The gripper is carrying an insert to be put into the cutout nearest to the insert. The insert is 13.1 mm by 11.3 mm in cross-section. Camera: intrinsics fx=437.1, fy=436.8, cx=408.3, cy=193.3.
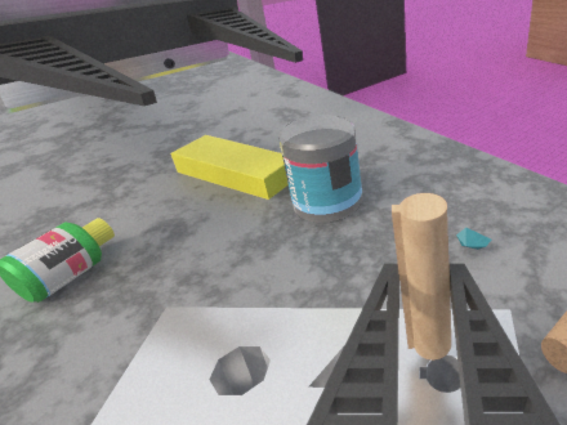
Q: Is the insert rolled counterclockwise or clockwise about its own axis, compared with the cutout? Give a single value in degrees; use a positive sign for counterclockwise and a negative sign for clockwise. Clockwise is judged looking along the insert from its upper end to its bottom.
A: +3
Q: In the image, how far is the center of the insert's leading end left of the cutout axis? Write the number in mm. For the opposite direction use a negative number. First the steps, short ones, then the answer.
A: Bottom at [432, 343], cutout at [446, 372]
Gap along the axis ≈ 6.8 mm
Pushed straight in, it lands at [432, 357]
Its miss has a component of 13.6 px left
Scale that way ≈ 3.33 px/mm
Offset = 13.6 / 3.33 = 4.1 mm
So: +4.1
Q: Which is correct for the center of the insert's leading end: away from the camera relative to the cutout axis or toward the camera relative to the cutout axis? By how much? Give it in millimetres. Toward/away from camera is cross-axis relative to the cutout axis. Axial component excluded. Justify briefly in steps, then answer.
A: Bottom at [432, 343], cutout at [446, 372]
Gap along the axis ≈ 6.8 mm
Pushed straight in, it lands at [432, 357]
Its miss has a component of 14.9 px away from the camera
Scale that way ≈ 2.93 px/mm
Offset = 14.9 / 2.93 = 5.1 mm
So: 5.1 mm away
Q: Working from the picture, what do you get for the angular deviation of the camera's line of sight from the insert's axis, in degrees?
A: 38
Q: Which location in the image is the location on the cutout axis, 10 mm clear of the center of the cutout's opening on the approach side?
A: [446, 351]
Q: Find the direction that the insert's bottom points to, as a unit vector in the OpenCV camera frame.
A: [0.08, 0.83, 0.55]
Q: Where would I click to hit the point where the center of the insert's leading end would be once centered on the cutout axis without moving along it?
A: [446, 358]
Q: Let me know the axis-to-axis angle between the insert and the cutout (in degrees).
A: 3
